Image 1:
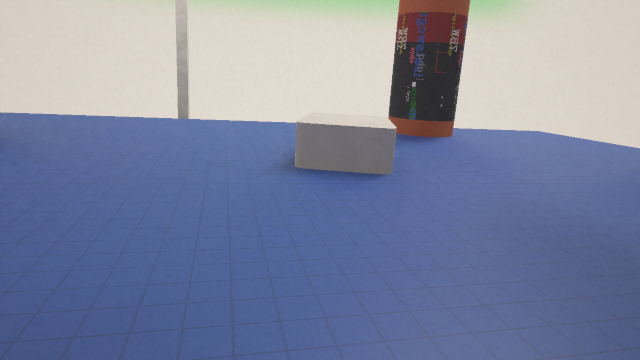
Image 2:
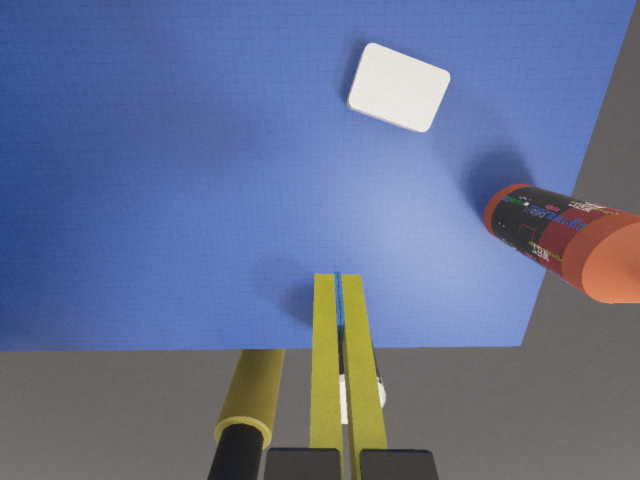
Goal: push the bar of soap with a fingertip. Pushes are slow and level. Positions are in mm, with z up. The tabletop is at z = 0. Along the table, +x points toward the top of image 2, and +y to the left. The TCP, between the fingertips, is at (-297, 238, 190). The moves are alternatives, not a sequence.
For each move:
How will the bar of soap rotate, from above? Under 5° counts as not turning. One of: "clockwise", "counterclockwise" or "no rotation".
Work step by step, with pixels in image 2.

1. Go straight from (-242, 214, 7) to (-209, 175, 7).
Center of mass: (395, 91)
Path: (351, 140) to (392, 104)
Looking along the push, its line passes 8 mm right of the center of mass.
Pushing on the right turns it counterclockwise.
Answer: counterclockwise

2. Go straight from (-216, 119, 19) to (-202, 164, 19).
Center of mass: (395, 91)
Path: (455, 111) to (408, 94)
The line of the push goes through the center of mass.
That leaves almost no lever to turn it.
Answer: no rotation
